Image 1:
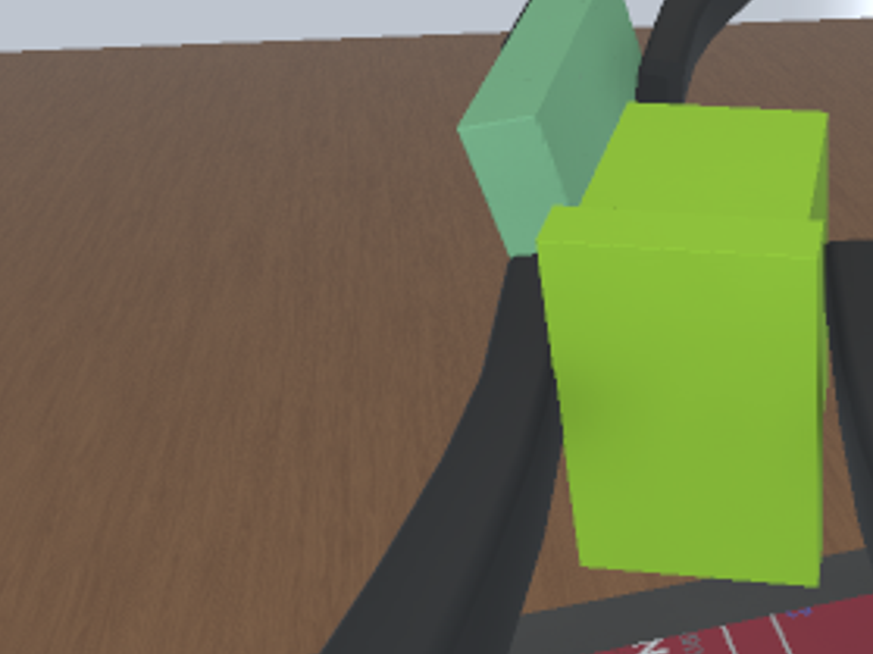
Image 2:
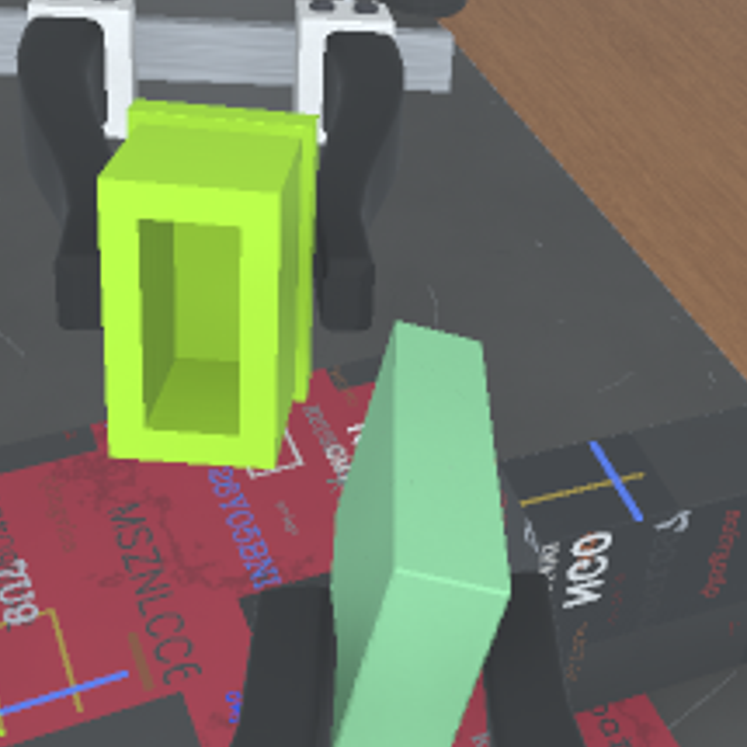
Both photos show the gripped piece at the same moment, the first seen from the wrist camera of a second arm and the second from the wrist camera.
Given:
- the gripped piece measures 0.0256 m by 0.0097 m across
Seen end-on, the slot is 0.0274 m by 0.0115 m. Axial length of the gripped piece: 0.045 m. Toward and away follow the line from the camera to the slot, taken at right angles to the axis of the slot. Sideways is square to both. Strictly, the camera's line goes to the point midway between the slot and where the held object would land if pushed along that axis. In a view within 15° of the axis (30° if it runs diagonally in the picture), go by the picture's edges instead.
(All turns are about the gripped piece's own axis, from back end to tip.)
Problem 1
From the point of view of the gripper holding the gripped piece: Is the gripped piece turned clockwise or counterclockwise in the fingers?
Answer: clockwise
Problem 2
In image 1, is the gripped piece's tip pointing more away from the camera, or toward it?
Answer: toward
